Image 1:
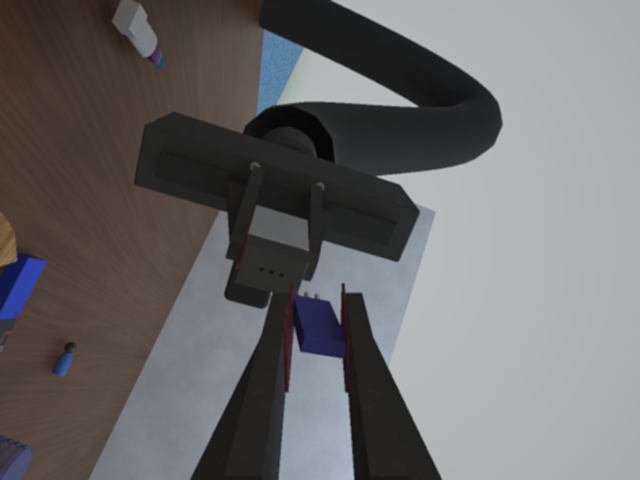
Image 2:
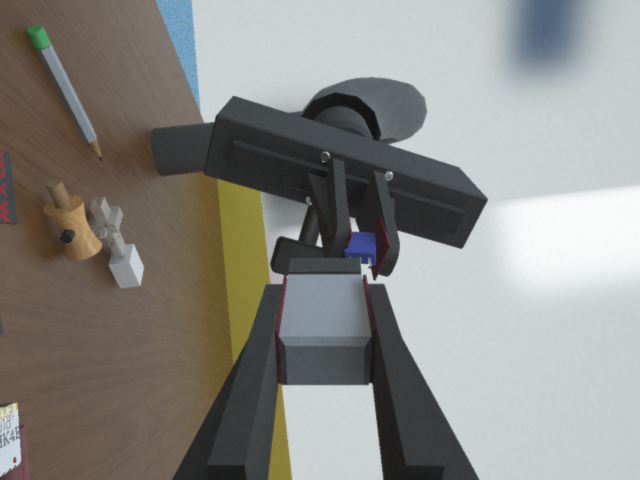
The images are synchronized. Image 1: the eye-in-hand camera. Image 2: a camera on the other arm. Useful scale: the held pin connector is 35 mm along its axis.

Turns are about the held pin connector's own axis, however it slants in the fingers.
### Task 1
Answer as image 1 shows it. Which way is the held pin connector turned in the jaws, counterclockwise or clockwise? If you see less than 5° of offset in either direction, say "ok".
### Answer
clockwise
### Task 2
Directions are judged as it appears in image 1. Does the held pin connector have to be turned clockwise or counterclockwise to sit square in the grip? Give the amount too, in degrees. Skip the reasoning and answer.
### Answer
counterclockwise, 15.0°
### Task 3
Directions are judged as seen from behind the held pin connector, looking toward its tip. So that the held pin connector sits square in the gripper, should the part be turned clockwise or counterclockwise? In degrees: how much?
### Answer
counterclockwise, 15.0°
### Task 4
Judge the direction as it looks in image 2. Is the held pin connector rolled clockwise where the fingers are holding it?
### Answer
no
